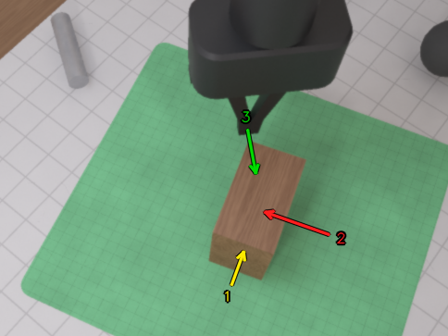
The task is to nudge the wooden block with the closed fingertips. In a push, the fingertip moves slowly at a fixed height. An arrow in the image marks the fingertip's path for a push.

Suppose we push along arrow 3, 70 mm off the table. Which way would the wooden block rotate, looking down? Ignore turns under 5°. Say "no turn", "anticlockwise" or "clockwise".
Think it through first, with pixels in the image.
The push goes from [247, 129] to [255, 172].
In the image, it goes mostly down.
The center of mass is at [255, 212]. Projected to the push's height, it's at [259, 199].
The push's line passes through the center of mass.
Pushing down, through the center of mass, slides it with almost no turn.
Answer: no turn
